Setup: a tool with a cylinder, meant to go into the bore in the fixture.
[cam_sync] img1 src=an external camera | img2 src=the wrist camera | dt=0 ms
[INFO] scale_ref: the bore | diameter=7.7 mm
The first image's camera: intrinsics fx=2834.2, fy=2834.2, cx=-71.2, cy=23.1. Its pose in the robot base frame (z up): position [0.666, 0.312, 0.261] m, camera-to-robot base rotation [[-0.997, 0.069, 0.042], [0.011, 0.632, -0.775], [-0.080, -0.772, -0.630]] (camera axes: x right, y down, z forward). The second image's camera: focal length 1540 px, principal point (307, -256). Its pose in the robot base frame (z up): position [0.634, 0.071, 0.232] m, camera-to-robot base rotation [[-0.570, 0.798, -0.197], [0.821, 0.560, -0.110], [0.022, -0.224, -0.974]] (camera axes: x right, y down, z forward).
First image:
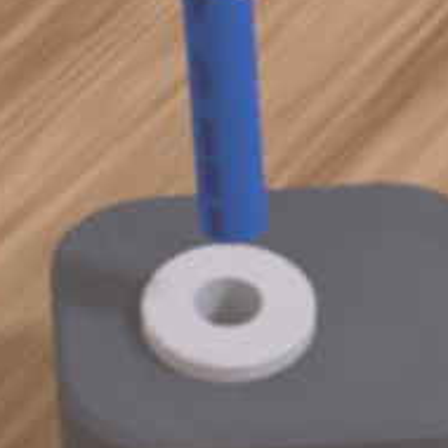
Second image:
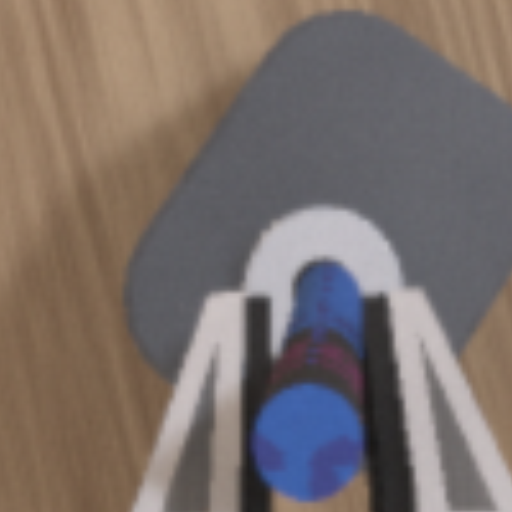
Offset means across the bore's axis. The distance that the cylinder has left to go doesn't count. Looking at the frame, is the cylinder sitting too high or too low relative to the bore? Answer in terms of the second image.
Too high
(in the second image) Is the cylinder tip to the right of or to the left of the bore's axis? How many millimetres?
0 mm
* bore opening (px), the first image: (228, 302)
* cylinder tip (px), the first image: (233, 222)
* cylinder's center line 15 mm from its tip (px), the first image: (225, 113)
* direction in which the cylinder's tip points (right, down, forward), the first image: [0.12, 0.79, 0.60]
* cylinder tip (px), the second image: (329, 297)
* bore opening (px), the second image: (323, 290)
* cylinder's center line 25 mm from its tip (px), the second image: (324, 331)
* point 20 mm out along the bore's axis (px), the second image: (329, 313)
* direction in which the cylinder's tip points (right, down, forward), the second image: [0.03, 0.22, 0.98]
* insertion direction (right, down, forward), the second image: [-0.02, 0.22, 0.97]
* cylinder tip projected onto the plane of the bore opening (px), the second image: (325, 284)
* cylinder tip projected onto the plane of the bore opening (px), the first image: (234, 300)
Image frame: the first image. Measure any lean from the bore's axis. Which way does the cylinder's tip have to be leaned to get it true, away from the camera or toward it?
Away
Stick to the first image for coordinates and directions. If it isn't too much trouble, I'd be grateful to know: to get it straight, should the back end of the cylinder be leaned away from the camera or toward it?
Toward
